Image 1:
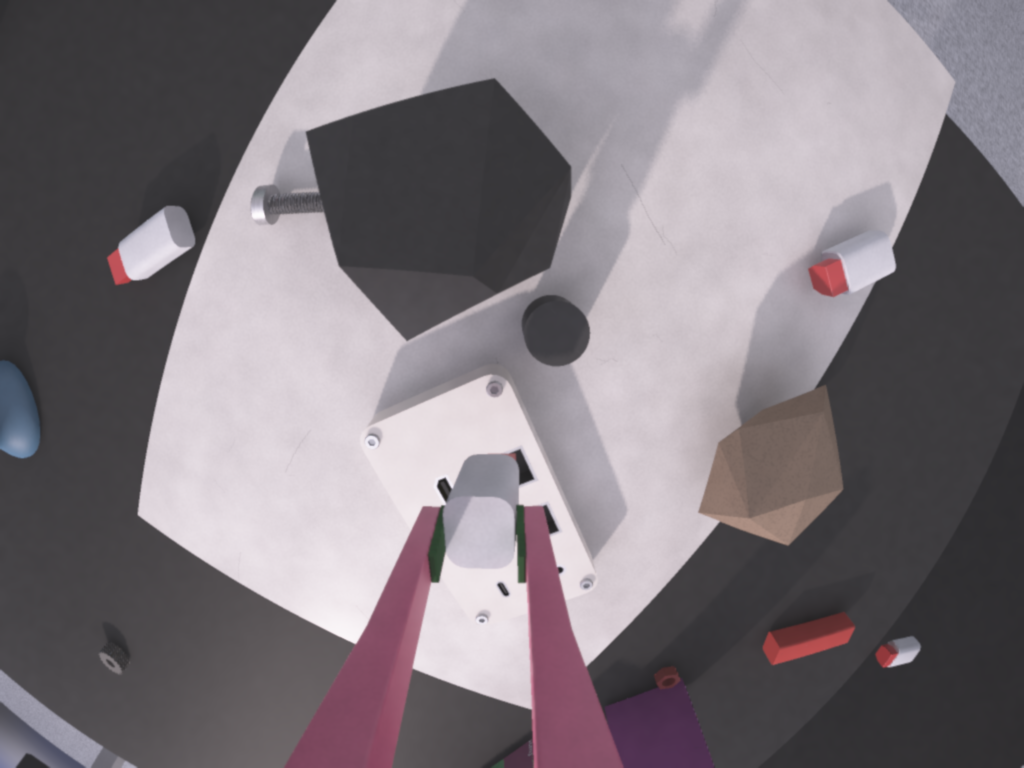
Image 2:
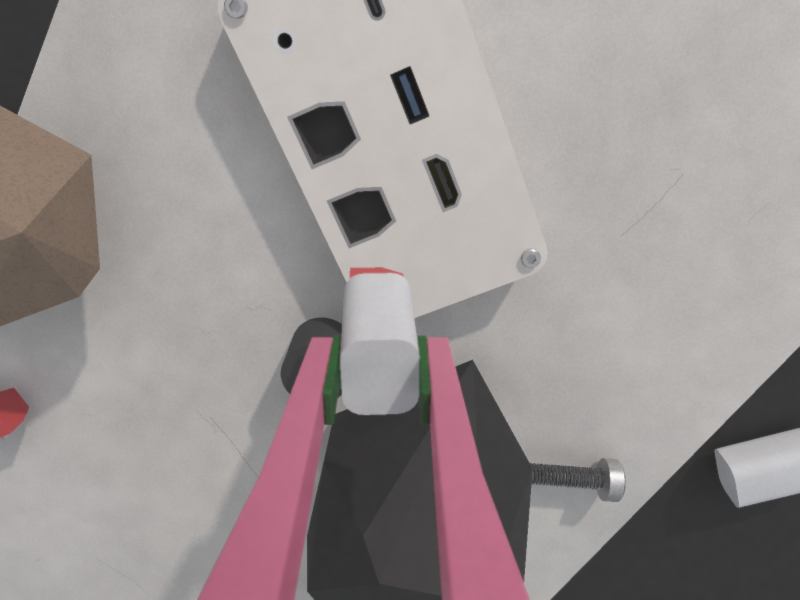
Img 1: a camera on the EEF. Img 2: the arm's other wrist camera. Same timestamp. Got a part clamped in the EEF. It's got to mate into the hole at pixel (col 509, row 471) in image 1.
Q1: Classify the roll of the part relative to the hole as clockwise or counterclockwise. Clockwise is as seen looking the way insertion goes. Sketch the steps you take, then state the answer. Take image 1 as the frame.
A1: Across its tip, its midline runs from (471, 473) to (515, 473)
Matched to the hole, that would run from (473, 481) to (514, 465)
So it's rolled about 23° clockwise
Final answer: clockwise
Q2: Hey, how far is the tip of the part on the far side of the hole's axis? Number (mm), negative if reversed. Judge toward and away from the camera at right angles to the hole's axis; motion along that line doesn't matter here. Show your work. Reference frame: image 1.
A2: Image 1: tip at (493, 473), hole at (509, 471)
Image 2: tip at (376, 289), hole at (363, 214)
Let g be the gap along the axis, d the offset away from image 1's camera, and s the offset to the right in image 1
s ≈ -5.4 mm
In image 1 it looks 0.4 mm out along the axis: 0.45 g + 0.89 d + 0.03 s = 0.4
In image 2 it looks 17.8 mm out along the axis: 0.28 g - 0.93 d + 0.23 s = 17.8
Solving: g = 26.2 mm, d = -12.6 mm
Final answer: -12.6
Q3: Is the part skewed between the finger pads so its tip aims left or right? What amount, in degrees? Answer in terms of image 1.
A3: 3 degrees right
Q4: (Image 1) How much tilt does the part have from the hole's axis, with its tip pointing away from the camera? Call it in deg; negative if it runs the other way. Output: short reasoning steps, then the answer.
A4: If it were straight, the part would be seen about 27° from end-on
It's seen about 22° from end-on
Its rear end leans 27 - 22 = 5° toward the camera, so its tip points away from the camera
Final answer: 5
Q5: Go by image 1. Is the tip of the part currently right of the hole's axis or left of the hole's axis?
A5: left
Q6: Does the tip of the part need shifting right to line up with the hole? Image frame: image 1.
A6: yes
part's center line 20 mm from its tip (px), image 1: (487, 500)
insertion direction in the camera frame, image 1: [-0.01, -0.30, 0.95]
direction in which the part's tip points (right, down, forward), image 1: [0.05, -0.20, 0.98]
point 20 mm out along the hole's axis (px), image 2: (357, 235)
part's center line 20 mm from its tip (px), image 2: (378, 329)
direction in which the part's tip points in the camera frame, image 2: [-0.05, -0.48, 0.88]
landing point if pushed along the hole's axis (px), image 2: (381, 255)
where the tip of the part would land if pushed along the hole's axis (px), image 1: (494, 439)
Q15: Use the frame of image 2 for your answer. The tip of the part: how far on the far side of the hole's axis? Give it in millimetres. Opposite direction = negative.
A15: 11.5
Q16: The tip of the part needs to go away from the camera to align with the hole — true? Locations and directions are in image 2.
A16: no
